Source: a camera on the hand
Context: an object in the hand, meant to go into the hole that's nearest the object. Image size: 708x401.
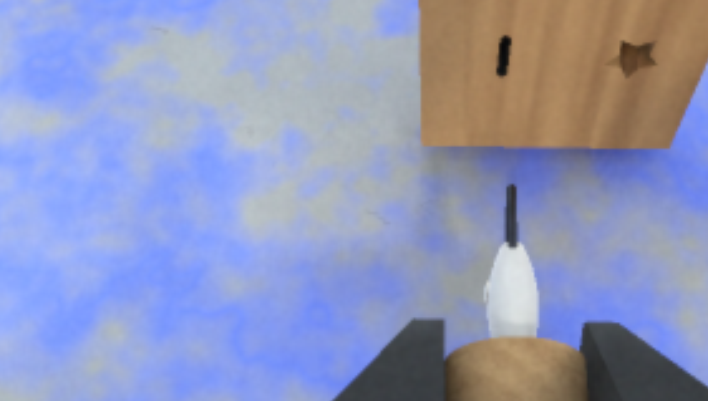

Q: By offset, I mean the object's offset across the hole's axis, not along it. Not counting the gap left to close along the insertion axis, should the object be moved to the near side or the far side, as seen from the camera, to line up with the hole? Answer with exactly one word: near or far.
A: near
